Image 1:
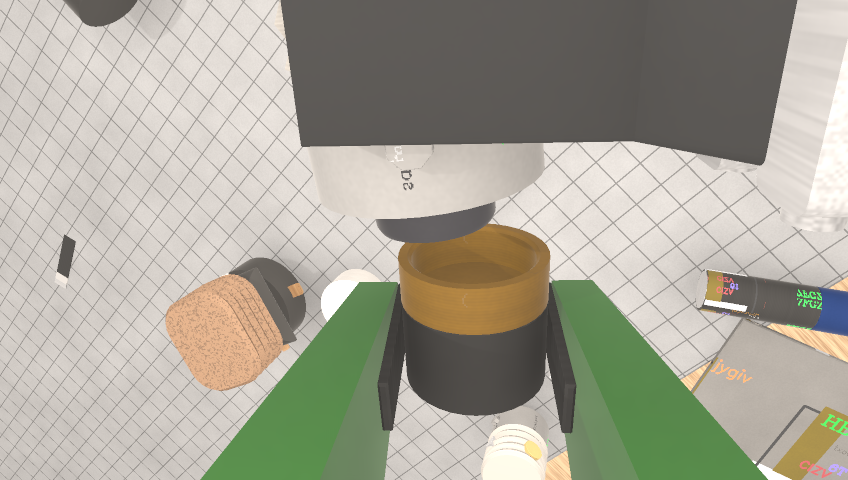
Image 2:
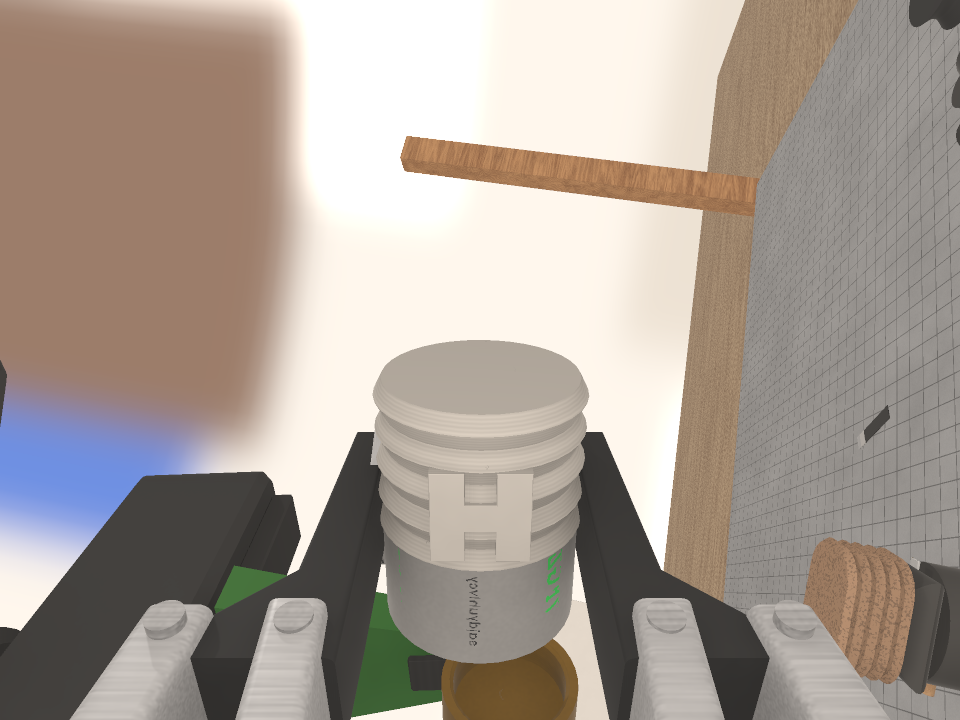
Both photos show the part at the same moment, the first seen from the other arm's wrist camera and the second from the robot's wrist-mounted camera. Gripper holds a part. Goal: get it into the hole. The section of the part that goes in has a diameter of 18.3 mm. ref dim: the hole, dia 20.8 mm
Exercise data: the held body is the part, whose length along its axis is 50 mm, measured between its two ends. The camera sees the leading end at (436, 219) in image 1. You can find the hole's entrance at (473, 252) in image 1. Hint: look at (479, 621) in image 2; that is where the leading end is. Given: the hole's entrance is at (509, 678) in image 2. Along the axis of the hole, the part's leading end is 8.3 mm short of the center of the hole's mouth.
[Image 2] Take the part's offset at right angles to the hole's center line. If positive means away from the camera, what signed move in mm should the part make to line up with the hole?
-5.3 mm

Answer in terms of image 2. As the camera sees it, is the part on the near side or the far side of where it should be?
the far side

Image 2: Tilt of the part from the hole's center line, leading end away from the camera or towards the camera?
Towards

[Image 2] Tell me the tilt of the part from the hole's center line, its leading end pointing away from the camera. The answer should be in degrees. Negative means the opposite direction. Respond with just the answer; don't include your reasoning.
-5

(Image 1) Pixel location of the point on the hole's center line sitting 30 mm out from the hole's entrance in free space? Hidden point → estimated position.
(470, 66)

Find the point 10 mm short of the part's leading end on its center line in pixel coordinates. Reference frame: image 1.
(427, 156)

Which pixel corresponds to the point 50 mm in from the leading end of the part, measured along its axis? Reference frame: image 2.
(480, 372)

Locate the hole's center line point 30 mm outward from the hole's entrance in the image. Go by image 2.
(513, 553)

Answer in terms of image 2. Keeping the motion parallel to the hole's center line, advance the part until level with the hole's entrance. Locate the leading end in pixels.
(479, 653)

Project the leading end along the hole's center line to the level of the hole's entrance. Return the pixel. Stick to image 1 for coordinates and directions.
(438, 267)

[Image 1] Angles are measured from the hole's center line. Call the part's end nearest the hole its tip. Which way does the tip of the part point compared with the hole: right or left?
Right
